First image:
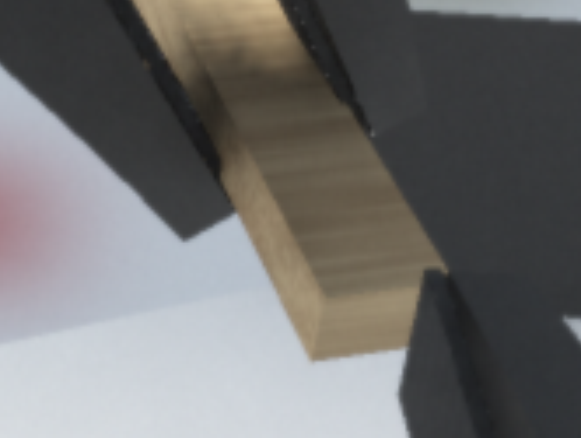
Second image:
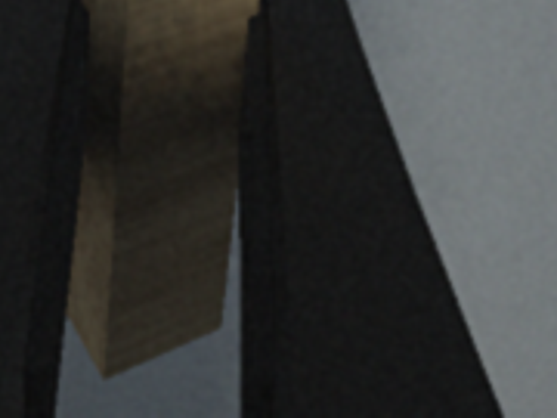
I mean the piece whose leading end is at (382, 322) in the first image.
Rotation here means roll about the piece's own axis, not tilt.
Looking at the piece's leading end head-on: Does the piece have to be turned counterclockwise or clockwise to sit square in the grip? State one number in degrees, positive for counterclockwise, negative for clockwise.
30
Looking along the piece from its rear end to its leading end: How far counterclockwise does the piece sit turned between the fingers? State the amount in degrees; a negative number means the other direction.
30
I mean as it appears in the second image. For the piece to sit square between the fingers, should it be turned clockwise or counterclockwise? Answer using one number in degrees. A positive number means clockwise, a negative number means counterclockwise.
30
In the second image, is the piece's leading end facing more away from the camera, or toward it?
Away
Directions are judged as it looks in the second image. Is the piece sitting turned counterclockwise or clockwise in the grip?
Counterclockwise
